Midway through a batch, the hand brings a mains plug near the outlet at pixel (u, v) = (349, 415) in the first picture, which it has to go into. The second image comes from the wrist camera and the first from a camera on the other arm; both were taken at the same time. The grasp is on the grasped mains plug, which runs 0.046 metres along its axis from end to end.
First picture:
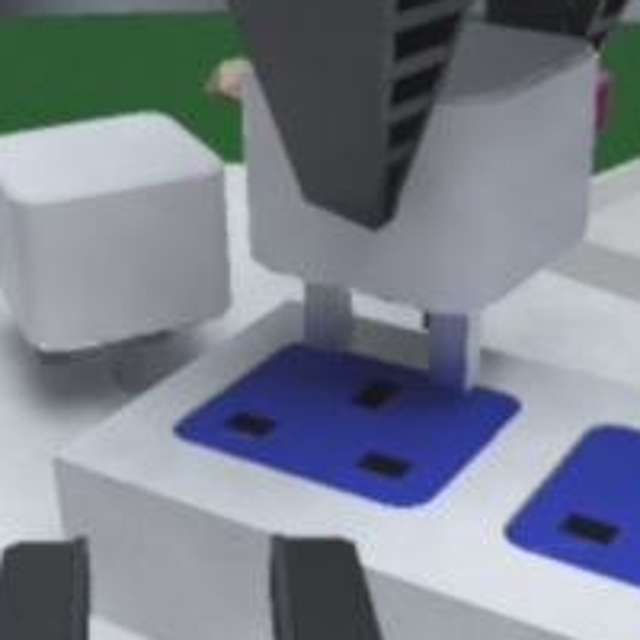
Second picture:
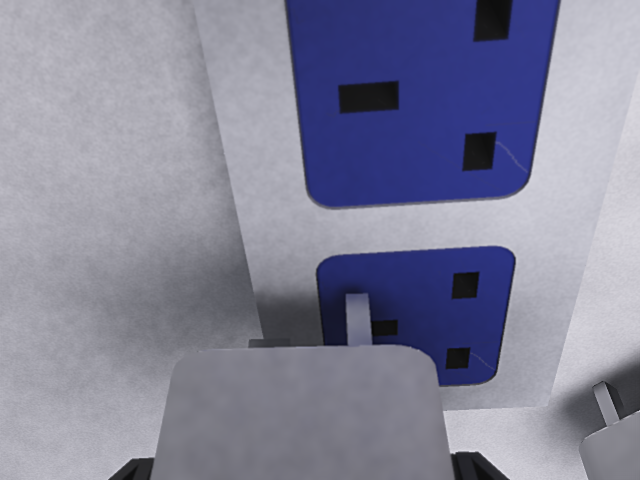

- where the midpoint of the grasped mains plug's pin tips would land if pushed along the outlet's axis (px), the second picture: [308, 330]
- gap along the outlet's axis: 0.31 cm
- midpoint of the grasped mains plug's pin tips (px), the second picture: [308, 342]
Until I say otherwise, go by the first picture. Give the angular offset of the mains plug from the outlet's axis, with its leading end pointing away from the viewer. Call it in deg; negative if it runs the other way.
0
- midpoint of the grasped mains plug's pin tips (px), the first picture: [421, 342]
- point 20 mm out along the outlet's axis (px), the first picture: [349, 289]
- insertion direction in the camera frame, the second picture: [0.00, -0.66, 0.75]
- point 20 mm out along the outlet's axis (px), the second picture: [426, 413]
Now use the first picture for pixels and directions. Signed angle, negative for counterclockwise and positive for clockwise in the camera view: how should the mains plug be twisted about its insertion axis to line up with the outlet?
-2°
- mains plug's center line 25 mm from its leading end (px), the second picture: [306, 459]
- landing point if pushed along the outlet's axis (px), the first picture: [420, 360]
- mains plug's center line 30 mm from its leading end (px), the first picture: [424, 158]
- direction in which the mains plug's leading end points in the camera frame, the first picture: [0.05, 0.85, 0.53]
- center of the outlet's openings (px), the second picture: [413, 326]
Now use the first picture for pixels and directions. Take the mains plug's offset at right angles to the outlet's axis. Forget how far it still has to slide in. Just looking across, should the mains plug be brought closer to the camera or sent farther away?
closer
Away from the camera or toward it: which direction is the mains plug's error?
Away from the camera.
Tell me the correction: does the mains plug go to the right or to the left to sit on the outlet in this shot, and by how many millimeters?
To the left, 10.6 millimeters
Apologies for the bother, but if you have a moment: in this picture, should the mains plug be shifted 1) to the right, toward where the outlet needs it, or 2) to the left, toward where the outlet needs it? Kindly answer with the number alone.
2
